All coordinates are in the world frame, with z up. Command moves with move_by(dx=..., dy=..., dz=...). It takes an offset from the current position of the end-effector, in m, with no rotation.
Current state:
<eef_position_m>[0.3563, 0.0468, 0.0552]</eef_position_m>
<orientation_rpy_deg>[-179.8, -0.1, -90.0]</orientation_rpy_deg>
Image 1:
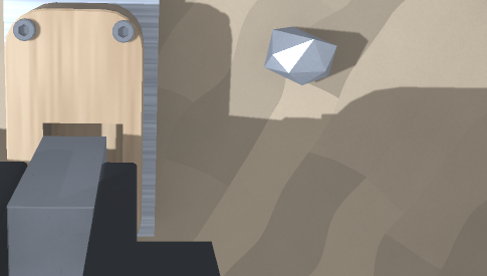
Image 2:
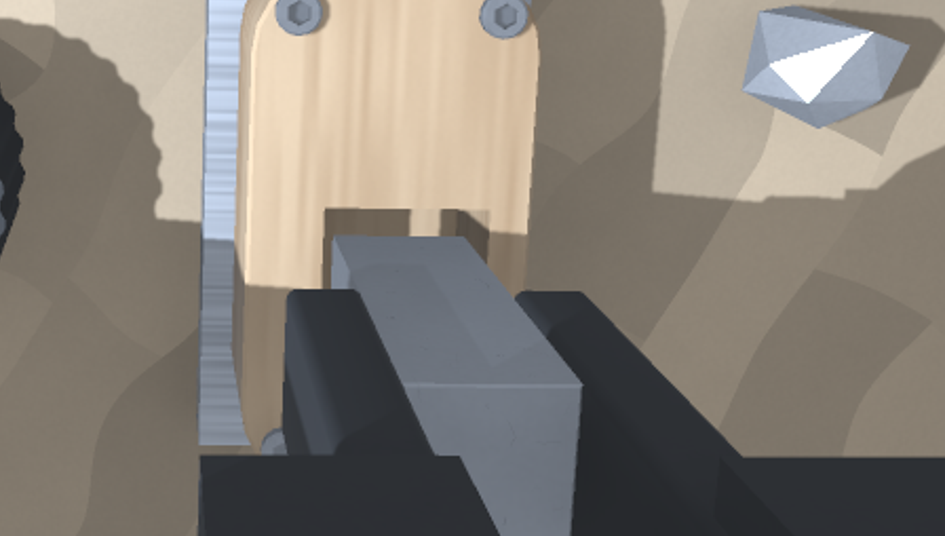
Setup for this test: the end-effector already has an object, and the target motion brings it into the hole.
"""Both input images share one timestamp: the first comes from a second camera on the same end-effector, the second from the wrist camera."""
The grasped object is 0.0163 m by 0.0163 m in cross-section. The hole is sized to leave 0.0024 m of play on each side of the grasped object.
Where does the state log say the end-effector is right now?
[0.3563, 0.0468, 0.0552]
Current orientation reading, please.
[-179.8, -0.1, -90.0]
